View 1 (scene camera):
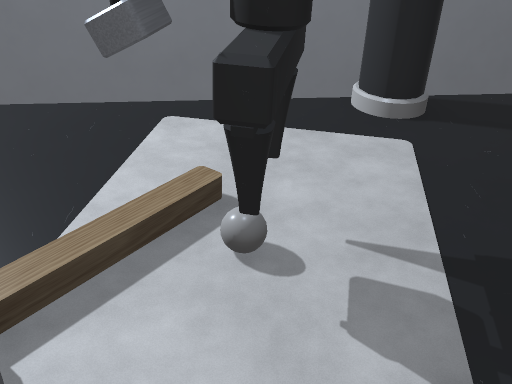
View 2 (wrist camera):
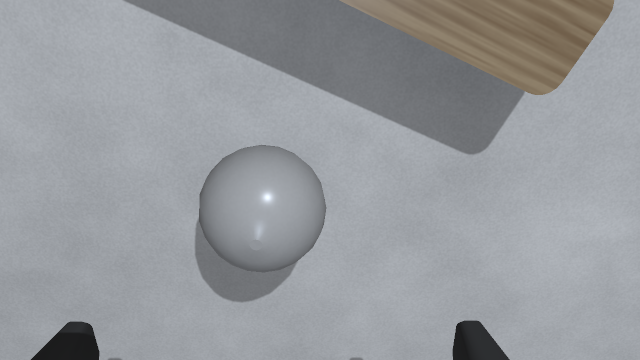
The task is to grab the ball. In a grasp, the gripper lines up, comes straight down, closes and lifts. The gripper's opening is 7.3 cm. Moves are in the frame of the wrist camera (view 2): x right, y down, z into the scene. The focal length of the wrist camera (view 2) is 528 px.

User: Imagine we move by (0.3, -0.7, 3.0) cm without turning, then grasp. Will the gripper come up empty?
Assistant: Yes.
